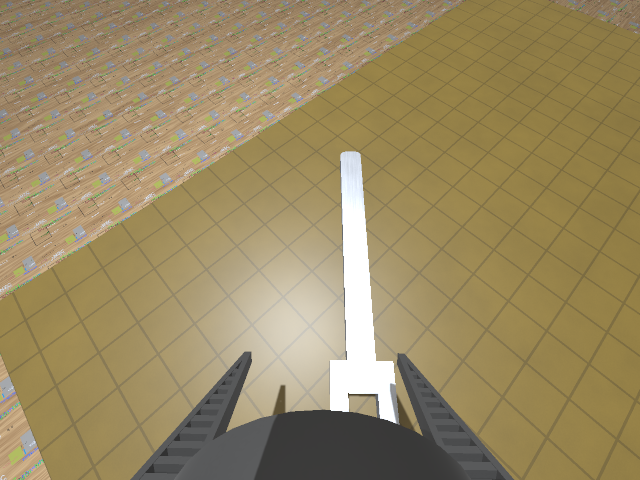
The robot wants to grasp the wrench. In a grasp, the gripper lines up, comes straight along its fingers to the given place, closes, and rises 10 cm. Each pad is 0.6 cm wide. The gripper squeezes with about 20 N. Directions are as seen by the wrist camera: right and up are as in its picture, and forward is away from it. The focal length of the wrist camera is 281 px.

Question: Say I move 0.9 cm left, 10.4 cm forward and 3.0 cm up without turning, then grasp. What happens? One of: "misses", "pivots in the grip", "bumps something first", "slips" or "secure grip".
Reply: bumps something first

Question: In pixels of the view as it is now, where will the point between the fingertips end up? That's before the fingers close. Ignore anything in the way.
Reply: (312, 274)

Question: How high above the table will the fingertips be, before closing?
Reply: 0.9 cm

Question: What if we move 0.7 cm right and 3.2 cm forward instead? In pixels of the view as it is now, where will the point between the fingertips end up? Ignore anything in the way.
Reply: (335, 336)

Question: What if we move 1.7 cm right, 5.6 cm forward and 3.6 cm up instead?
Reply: (346, 274)

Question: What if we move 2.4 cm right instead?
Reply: (370, 357)

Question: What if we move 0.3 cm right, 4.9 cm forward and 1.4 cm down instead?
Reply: (326, 348)

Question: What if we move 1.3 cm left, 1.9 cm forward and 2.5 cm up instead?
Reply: (301, 301)

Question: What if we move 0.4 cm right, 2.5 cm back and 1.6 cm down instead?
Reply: (333, 419)

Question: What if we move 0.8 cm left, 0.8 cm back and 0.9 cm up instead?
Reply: (308, 345)

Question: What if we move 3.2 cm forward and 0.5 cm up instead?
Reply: (323, 328)
